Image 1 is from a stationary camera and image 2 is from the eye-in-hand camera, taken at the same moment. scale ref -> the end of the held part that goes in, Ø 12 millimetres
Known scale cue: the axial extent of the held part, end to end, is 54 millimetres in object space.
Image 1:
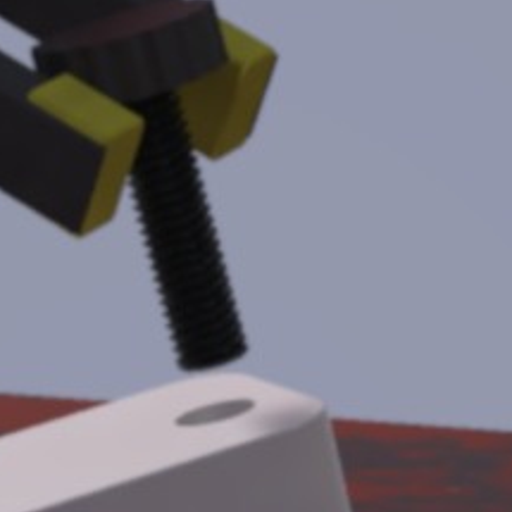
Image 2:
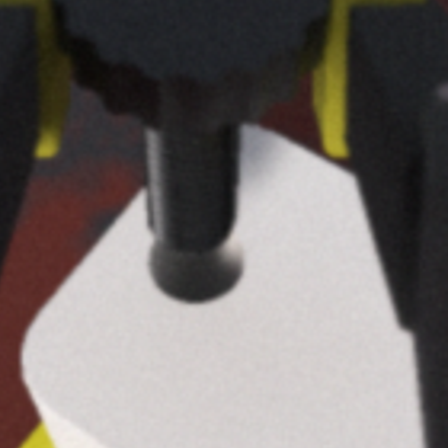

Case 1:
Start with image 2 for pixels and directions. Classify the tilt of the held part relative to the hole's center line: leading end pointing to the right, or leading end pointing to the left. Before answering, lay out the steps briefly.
Leading end at [191, 218]
30 mm back along its center line: [191, 93]
If it were straight, that would be at [177, 94]
The difference has a component of 14.4 px to the right
At about 8.84 px/mm, that's 14.4 / 8.84 = 1.6 mm
Its tail end leans asin(1.6 / 30) = 3° that way, so its leading end points to the left
=> Left

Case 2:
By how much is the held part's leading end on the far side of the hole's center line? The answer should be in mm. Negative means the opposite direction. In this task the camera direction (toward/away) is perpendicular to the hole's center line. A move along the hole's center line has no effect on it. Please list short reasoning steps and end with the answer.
Image 2: leading end at [191, 218], hole at [196, 260]
Image 1: leading end at [213, 359], hole at [215, 412]
Let g be the gap along the axis, d the offset away from image 2's camera, and s the offset to the right in image 2
s ≈ 0.0 mm
In image 2 it looks 5.6 mm out along the axis: 0.45 g + 0.89 d = 5.6
In image 1 it looks 8.1 mm out along the axis: 0.97 g - 0.12 d - 0.19 s = 8.1
Solving: g = 8.6 mm, d = 1.9 mm
=> 1.9
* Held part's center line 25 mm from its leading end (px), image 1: [171, 206]
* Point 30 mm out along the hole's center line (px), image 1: [171, 227]
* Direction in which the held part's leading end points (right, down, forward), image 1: [0.26, 0.92, 0.30]
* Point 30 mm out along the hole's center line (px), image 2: [183, 147]
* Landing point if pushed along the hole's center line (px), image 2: [195, 247]
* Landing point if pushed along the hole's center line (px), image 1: [226, 411]
